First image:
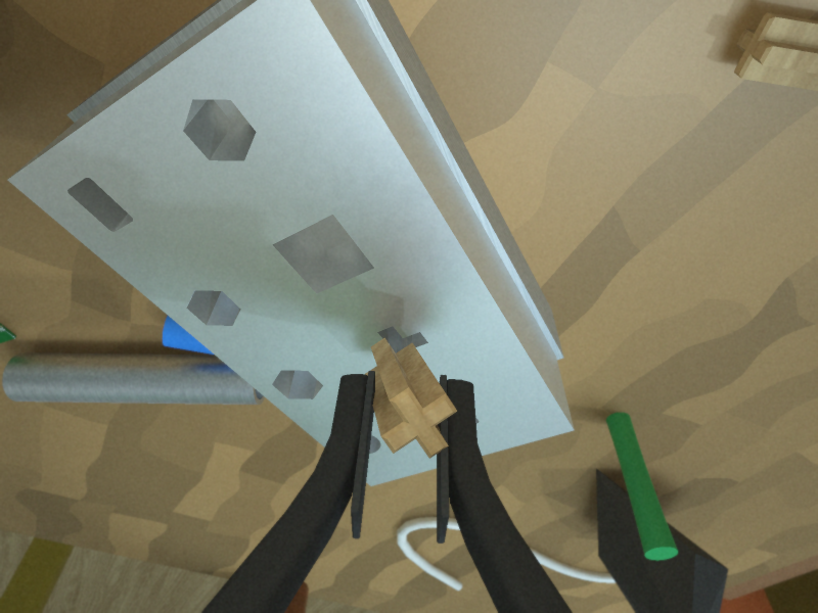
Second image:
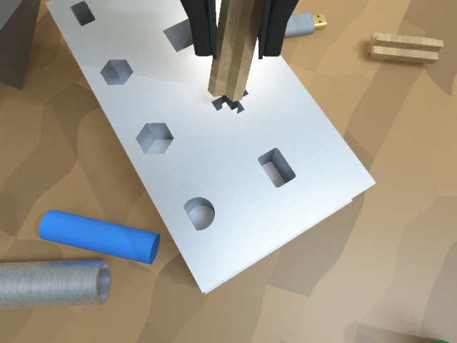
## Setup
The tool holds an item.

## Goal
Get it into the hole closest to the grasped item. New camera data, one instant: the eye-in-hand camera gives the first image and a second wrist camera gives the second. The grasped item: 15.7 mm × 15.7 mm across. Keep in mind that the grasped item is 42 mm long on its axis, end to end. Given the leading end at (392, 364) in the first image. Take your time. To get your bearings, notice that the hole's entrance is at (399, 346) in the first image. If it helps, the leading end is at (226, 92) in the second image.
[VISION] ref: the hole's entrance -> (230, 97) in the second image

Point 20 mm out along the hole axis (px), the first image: (396, 403)
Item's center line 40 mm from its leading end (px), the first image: (418, 422)
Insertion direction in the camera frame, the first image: [0.02, -0.67, 0.74]
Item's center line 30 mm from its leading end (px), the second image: (241, 16)
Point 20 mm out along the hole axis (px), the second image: (230, 71)
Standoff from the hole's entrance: 5.9 mm
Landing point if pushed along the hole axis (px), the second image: (226, 99)
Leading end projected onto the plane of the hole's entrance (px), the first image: (393, 348)
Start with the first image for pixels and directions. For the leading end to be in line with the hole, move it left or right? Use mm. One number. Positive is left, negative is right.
-1.7
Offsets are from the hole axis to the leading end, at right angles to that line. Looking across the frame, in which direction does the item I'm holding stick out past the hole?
To the left.
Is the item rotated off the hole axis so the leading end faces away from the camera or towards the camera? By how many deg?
Away, 32°
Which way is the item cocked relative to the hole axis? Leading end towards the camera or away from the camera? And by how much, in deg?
Away, 32°
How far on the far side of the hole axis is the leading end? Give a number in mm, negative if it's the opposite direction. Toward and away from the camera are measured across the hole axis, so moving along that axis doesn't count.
0.9
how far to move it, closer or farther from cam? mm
closer, 0.9 mm
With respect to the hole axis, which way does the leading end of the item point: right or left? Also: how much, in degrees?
Left, 9°
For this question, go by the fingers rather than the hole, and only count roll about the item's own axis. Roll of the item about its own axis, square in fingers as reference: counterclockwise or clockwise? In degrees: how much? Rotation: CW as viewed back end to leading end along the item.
Counterclockwise, 35°
